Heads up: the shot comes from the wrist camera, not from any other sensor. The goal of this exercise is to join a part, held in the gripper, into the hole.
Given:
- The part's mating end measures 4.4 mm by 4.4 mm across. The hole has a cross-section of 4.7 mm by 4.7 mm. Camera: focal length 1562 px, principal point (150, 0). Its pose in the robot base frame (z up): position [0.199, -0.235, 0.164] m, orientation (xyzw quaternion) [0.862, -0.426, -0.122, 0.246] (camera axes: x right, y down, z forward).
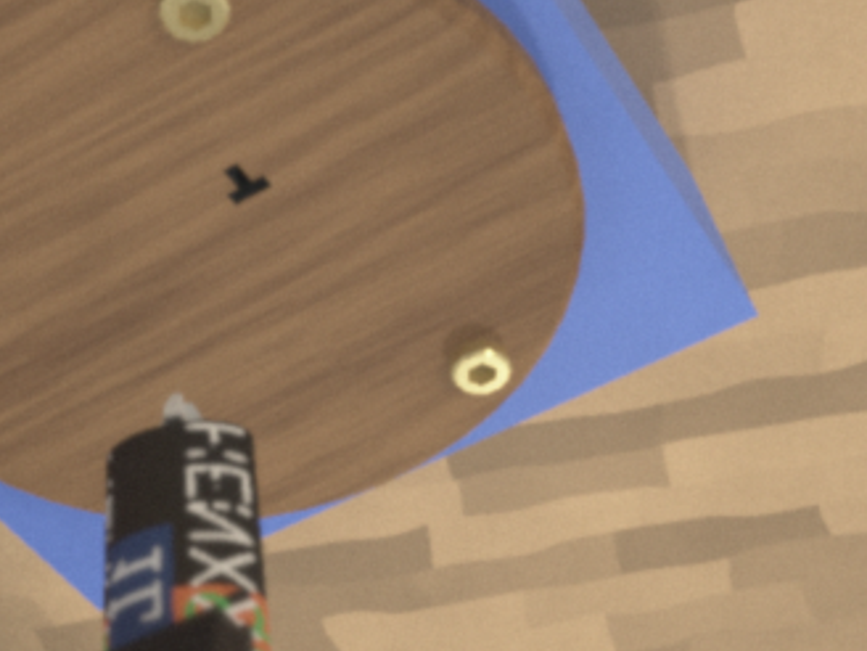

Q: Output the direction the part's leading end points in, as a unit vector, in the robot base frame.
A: [0.01, 0.02, -1.00]
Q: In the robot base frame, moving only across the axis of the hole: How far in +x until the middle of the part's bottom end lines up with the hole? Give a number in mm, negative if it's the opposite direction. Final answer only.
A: -0.7
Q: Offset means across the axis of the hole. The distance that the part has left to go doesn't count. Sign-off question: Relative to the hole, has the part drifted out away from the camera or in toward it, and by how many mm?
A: In toward the camera, 7.0 mm
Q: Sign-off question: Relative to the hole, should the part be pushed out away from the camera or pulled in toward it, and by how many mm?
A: Out away from the camera, 7.0 mm
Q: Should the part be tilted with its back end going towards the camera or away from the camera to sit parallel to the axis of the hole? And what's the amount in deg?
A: Towards, 1°
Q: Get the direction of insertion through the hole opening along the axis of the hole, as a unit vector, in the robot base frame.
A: [0.00, 0.00, -1.00]
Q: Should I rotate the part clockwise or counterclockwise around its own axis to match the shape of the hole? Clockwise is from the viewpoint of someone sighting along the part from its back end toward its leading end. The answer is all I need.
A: Counterclockwise
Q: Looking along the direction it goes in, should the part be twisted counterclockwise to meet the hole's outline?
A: Yes.
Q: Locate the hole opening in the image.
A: (241, 181)
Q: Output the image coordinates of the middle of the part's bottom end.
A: (178, 402)
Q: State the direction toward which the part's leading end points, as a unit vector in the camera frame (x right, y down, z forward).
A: [-0.01, -0.54, 0.84]
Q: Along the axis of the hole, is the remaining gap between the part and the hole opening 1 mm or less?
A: No
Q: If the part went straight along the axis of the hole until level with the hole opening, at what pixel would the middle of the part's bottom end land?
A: (173, 131)
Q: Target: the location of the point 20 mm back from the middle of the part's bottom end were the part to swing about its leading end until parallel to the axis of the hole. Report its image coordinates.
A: (182, 607)
